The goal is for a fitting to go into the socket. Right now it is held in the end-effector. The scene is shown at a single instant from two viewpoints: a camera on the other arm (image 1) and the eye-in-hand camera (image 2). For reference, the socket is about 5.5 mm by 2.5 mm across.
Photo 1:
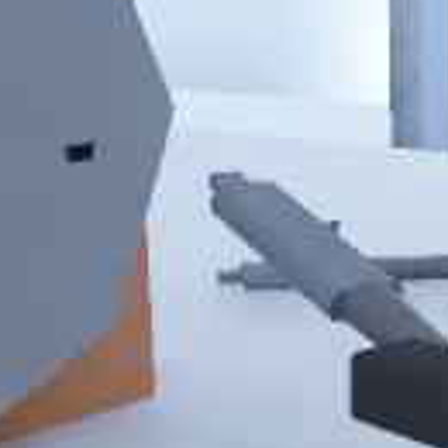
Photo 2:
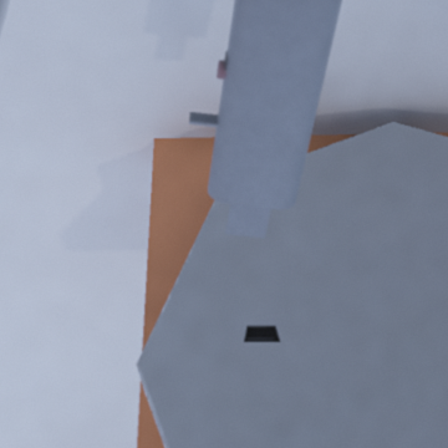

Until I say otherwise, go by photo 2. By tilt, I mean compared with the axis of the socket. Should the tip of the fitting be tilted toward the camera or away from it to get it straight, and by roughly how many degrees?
Away from the camera, 20°
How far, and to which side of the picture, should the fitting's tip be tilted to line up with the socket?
7° to the right
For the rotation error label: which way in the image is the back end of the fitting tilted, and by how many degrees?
Right, 7°
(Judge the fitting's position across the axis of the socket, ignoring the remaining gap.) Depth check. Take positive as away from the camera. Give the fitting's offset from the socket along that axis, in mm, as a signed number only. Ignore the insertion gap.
+0.9
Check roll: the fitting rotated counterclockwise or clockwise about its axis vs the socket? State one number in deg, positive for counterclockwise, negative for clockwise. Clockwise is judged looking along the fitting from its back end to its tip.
-3
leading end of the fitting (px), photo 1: (221, 178)
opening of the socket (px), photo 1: (80, 152)
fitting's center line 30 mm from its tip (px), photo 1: (352, 291)
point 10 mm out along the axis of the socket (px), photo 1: (118, 159)
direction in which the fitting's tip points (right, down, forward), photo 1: [-0.43, -0.44, 0.79]
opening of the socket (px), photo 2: (261, 333)
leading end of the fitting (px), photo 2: (244, 231)
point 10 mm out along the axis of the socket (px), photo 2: (263, 306)
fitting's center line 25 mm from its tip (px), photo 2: (278, 51)
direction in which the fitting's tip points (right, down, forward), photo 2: [-0.11, 0.83, 0.54]
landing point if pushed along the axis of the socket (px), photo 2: (242, 327)
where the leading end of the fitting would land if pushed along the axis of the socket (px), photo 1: (95, 157)
